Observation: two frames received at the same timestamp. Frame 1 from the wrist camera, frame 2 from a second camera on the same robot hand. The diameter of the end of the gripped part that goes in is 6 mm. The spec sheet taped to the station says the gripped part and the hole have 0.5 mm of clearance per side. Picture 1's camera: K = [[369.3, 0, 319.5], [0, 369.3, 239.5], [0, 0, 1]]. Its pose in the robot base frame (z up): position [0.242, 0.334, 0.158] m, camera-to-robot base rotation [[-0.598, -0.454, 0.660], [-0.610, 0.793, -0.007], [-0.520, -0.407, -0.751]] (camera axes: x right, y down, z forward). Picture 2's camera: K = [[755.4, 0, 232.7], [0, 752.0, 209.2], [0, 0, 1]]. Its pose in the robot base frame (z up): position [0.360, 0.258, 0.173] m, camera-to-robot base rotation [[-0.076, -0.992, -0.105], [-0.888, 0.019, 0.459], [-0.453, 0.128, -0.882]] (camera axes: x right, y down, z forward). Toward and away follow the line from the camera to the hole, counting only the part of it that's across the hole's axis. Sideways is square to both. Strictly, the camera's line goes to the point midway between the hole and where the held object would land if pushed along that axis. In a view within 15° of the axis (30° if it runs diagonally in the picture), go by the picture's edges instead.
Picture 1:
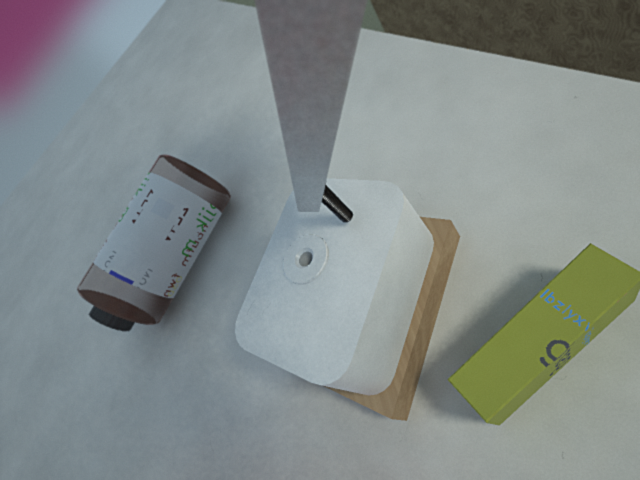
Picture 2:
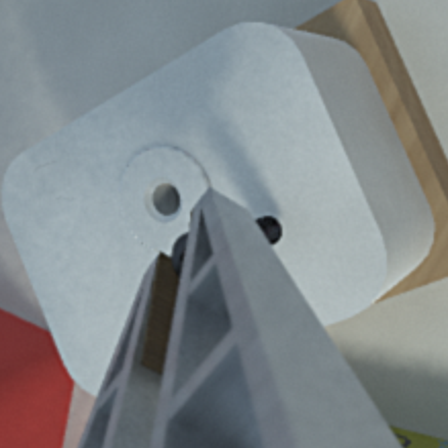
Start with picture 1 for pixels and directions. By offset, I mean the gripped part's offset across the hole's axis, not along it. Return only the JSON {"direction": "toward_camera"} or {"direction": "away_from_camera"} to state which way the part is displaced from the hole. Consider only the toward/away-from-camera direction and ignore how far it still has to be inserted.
{"direction": "toward_camera"}
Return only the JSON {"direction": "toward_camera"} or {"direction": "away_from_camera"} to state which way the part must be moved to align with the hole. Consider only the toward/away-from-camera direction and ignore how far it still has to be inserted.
{"direction": "away_from_camera"}
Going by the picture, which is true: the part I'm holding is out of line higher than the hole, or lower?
higher
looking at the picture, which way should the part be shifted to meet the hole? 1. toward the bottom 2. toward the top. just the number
1
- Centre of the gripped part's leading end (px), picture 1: [347, 216]
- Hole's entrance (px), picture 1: [304, 257]
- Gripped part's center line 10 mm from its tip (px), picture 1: [335, 205]
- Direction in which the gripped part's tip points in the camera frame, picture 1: [0.51, 0.40, 0.76]
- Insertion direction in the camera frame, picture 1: [0.52, 0.41, 0.75]
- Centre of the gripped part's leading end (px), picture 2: [269, 230]
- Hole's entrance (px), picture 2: [163, 200]
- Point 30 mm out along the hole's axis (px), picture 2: [71, 220]
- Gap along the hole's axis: 0.15 cm
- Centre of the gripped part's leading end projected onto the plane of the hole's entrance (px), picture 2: [272, 229]
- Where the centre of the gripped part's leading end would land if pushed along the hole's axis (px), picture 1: [348, 218]
